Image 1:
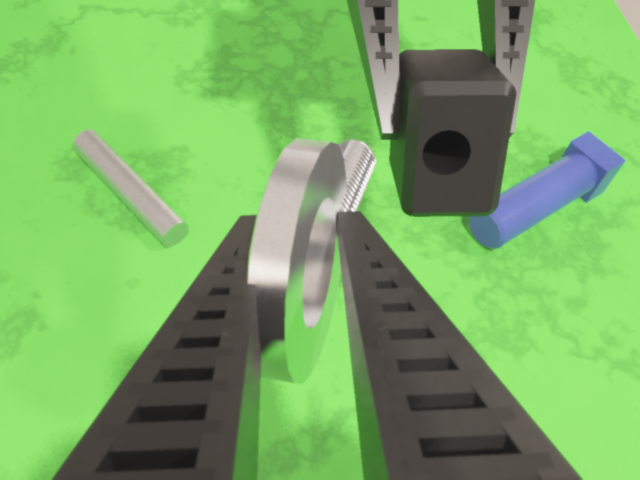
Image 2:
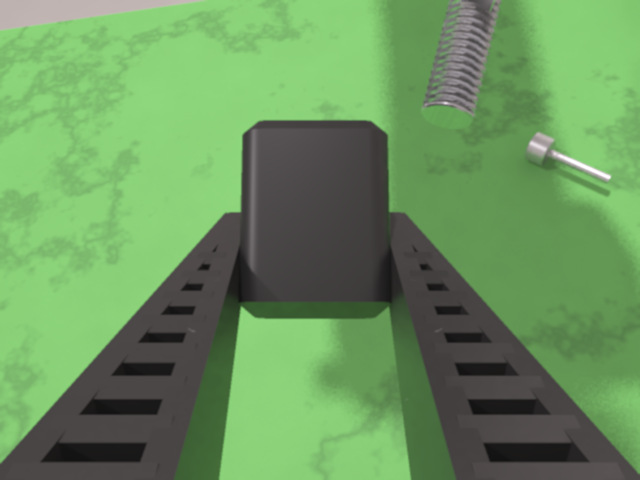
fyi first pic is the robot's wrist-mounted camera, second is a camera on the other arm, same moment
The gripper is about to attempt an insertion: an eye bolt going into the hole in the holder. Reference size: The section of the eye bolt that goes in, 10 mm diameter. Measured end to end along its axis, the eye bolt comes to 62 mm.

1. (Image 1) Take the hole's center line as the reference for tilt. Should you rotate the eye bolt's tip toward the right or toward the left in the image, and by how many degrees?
Toward the left, 15°

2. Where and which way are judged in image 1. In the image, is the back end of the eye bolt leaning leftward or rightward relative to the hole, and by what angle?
Leftward, 15°

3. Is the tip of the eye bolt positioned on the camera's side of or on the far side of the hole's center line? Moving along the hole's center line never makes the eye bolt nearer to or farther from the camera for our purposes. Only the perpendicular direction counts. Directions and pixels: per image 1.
camera's side

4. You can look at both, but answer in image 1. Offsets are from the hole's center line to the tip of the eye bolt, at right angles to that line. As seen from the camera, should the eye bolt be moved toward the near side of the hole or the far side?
far
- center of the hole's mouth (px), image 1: (446, 153)
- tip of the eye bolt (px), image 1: (354, 159)
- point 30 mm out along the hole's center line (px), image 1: (475, 215)
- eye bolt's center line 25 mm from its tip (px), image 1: (326, 214)
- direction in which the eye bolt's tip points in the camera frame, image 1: [0.26, -0.53, 0.81]
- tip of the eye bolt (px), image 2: (446, 117)
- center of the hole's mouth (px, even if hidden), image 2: (329, 148)
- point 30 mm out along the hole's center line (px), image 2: (329, 0)
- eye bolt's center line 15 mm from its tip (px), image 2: (463, 46)
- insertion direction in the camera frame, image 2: [0.00, 0.98, -0.19]
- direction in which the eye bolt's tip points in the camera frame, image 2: [-0.26, 0.94, -0.21]
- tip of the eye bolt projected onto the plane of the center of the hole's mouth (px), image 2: (447, 146)
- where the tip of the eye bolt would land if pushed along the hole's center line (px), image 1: (352, 149)
